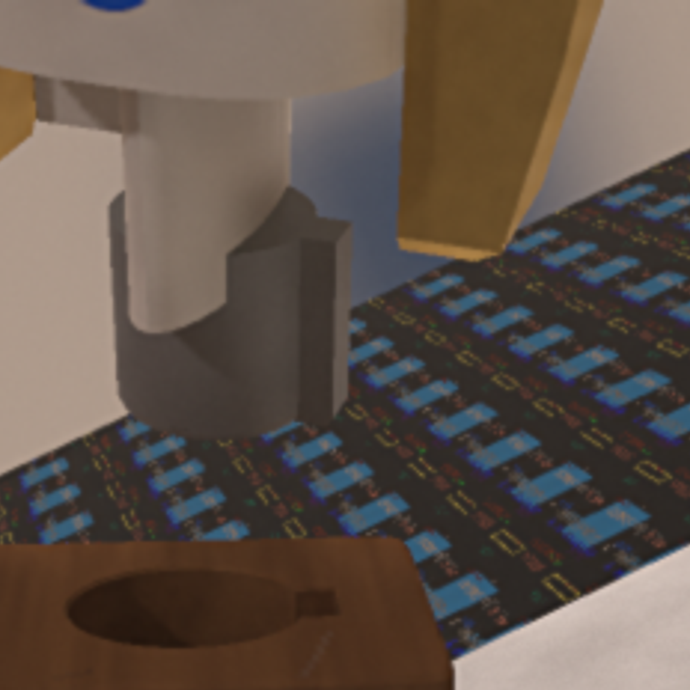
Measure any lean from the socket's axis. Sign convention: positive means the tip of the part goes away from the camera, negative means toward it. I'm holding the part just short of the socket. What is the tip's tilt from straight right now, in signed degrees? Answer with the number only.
14
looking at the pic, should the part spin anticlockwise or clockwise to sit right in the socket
anticlockwise
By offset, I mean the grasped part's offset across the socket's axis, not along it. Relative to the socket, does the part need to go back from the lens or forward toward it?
Forward toward the lens, 12.2 mm.
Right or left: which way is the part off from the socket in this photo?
It's off to the right.
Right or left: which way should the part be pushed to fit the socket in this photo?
It should be pushed to the left.
